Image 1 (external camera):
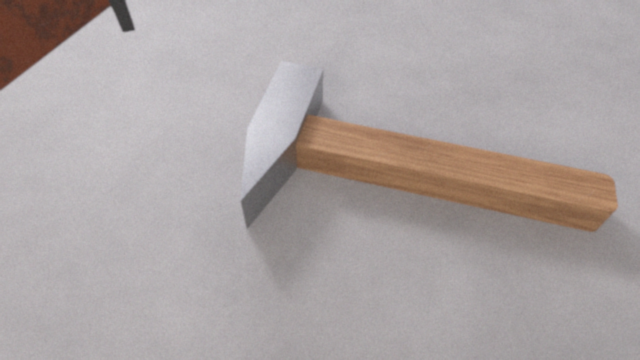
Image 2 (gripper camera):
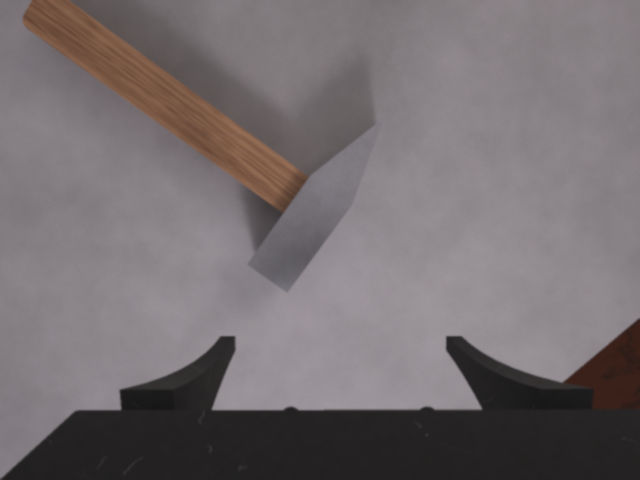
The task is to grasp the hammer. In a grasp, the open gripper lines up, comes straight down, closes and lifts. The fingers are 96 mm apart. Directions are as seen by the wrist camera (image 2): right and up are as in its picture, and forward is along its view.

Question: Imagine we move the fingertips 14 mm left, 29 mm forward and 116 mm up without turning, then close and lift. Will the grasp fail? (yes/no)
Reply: yes
